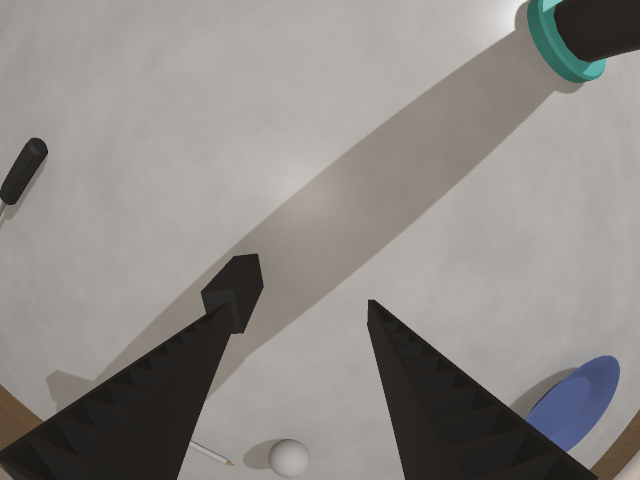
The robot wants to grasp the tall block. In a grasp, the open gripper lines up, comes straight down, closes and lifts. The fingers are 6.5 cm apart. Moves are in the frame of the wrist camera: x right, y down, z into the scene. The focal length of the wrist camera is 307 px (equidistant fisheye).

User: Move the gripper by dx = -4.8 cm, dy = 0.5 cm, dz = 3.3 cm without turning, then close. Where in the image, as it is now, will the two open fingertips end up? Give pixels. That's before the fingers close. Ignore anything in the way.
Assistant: (175, 305) and (276, 307)

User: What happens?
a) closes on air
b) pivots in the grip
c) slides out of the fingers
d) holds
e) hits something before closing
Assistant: d
